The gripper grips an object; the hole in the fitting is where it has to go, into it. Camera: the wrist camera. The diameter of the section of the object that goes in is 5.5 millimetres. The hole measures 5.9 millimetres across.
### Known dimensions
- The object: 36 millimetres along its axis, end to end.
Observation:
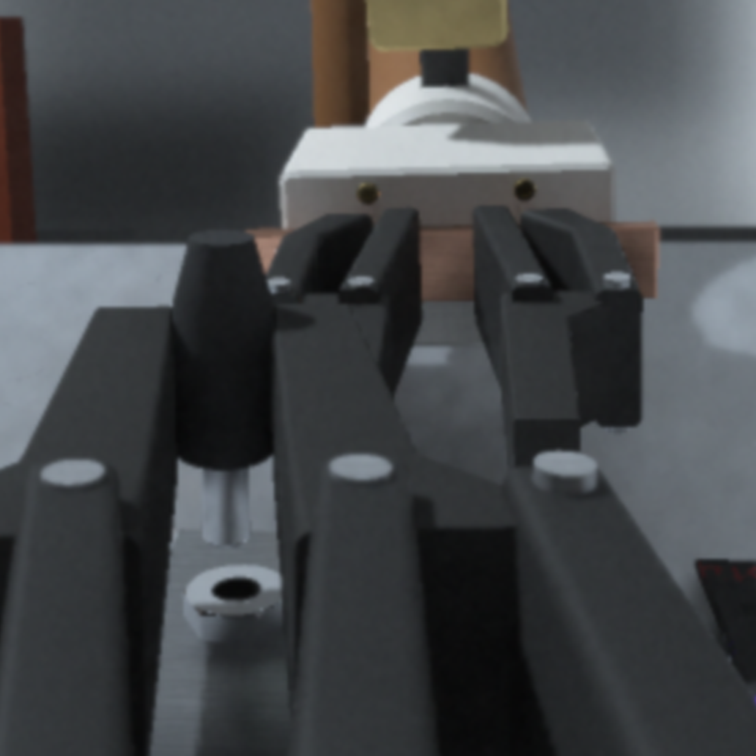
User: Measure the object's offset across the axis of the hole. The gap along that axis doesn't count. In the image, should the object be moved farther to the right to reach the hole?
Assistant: Yes
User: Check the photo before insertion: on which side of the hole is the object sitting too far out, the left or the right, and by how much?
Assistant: The left, 1 mm
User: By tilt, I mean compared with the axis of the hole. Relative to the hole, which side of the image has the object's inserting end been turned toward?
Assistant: Left
